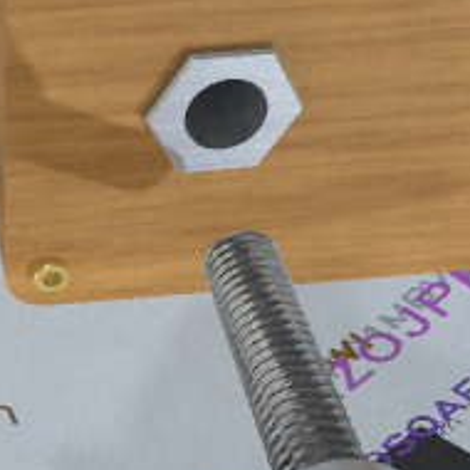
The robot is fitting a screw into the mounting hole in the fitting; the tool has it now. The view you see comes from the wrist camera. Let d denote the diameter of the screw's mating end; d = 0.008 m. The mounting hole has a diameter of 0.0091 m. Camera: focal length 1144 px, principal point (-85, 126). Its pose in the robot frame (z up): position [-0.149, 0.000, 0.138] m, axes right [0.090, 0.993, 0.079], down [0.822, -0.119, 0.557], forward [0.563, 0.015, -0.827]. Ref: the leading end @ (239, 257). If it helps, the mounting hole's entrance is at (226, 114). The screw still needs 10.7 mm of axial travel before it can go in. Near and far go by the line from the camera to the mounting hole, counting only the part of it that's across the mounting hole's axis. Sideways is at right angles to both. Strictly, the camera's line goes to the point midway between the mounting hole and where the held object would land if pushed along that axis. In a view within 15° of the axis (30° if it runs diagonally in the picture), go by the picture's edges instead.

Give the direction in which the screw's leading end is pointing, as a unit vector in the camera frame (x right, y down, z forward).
[-0.01, -0.56, 0.83]
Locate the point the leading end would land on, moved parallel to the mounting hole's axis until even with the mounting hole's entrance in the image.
(209, 195)
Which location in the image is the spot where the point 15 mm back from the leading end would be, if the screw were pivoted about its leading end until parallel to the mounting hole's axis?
(289, 360)
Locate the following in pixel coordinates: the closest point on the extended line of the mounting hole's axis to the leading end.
(258, 173)
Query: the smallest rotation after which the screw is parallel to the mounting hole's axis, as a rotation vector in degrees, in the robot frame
[-4, 0, 0]
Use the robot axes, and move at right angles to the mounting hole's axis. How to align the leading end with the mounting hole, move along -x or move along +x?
-x
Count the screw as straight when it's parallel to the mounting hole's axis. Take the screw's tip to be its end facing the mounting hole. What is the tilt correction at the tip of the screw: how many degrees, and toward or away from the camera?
2° toward the camera
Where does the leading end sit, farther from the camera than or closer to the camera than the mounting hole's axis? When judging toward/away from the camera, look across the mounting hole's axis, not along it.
Farther
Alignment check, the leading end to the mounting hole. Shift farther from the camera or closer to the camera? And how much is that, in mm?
9 mm closer
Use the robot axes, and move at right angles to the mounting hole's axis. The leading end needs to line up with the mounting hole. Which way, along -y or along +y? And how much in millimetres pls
1 mm +y
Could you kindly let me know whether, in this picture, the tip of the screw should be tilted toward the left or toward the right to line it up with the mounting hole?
The tip should be tilted toward the left.
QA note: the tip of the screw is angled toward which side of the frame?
Right
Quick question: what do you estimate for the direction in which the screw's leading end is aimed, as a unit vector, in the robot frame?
[0.01, 0.06, -1.00]
